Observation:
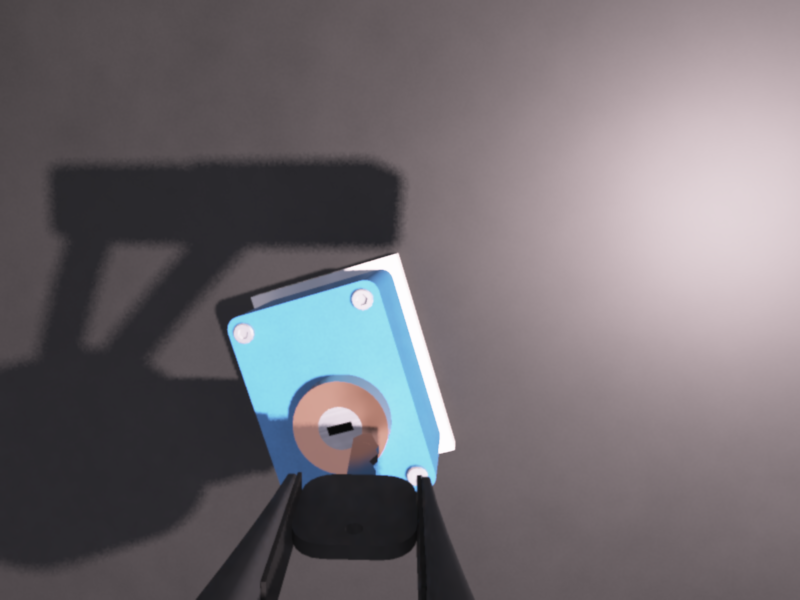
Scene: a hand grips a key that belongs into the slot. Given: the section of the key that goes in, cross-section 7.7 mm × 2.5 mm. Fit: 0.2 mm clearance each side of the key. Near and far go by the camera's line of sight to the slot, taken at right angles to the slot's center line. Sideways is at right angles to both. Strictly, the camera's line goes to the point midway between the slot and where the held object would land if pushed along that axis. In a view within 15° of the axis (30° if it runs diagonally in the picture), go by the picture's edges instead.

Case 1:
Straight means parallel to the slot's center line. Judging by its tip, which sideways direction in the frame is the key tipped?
Left
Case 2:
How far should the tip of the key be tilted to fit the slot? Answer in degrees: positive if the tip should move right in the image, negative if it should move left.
+8°
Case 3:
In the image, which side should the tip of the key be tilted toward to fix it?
Right
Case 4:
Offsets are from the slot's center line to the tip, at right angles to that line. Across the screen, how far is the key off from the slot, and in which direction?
8.4 mm to the right
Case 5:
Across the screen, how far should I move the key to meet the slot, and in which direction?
8.4 mm to the left
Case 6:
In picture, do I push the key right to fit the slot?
No
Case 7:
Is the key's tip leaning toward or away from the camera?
It's leaning toward the camera.
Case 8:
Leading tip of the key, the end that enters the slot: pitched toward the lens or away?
Toward the lens
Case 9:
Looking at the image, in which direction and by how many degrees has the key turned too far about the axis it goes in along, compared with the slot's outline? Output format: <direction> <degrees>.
clockwise 18
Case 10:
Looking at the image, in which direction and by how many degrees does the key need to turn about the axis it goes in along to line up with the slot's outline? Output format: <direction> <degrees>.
counterclockwise 18
